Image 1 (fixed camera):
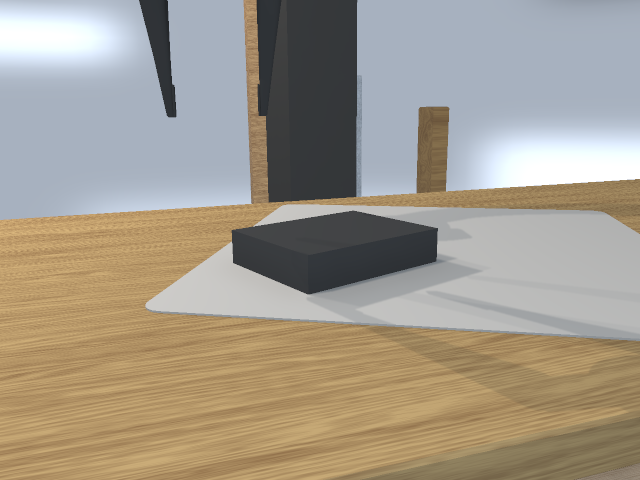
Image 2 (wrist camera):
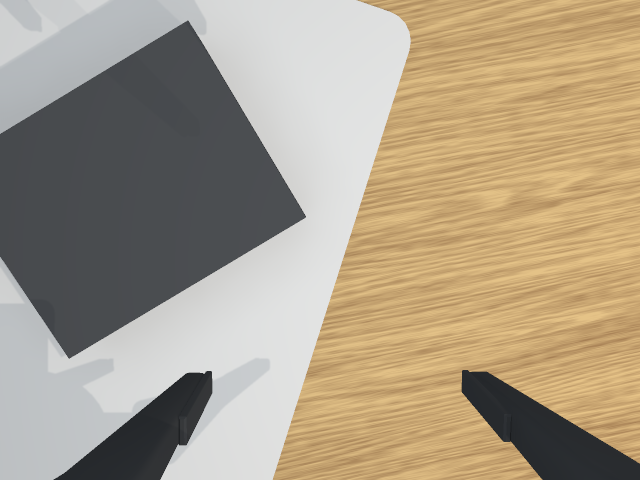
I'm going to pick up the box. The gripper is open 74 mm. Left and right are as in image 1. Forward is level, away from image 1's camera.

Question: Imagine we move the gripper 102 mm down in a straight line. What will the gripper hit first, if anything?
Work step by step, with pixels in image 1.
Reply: Path of the gripper's tip: (217, 116) to (223, 226)
Height above the table: 126 mm to 24 mm
Nothing is in the way.
Answer: Nothing
